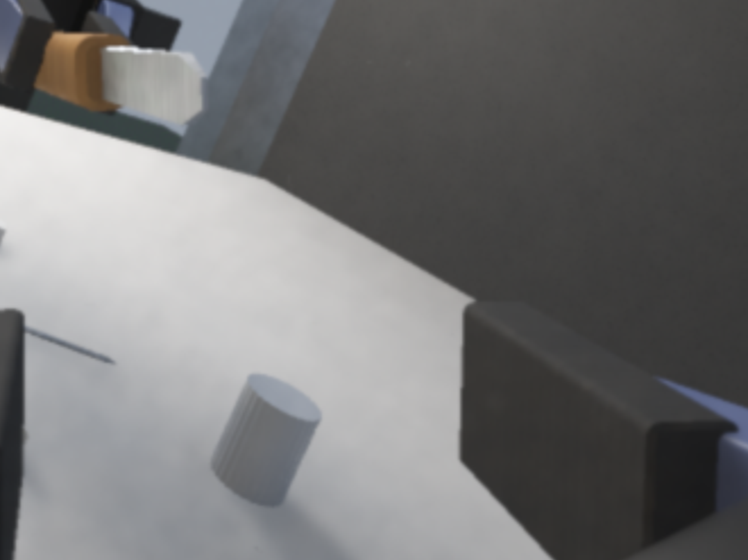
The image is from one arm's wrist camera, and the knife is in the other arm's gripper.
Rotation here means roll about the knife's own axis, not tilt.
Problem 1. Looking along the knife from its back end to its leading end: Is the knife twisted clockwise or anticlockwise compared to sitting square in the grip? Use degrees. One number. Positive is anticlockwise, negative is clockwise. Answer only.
-19
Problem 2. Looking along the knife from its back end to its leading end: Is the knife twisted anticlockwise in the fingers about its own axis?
no
